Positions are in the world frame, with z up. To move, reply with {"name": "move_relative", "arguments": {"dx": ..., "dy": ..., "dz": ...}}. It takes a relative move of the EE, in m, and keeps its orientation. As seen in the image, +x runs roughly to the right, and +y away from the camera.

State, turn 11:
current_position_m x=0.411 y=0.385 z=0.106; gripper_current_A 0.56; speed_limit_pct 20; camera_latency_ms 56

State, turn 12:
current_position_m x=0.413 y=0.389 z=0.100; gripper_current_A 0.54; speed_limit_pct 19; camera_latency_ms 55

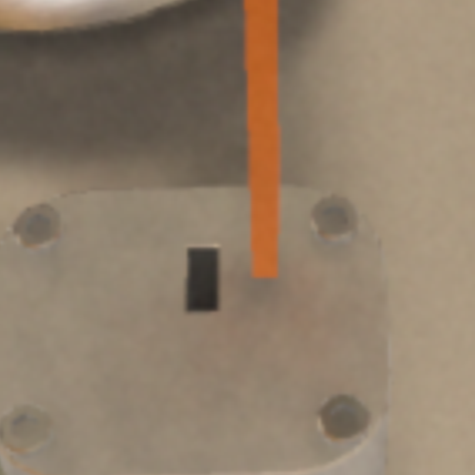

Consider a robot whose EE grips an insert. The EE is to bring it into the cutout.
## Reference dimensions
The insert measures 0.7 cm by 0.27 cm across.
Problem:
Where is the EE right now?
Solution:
x=0.413 y=0.389 z=0.100
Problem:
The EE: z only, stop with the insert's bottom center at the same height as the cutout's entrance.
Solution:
{"name": "move_relative", "arguments": {"dx": 0.000, "dy": 0.000, "dz": -0.004}}
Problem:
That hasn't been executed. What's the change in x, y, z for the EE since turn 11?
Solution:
x=0.002 y=0.004 z=-0.006
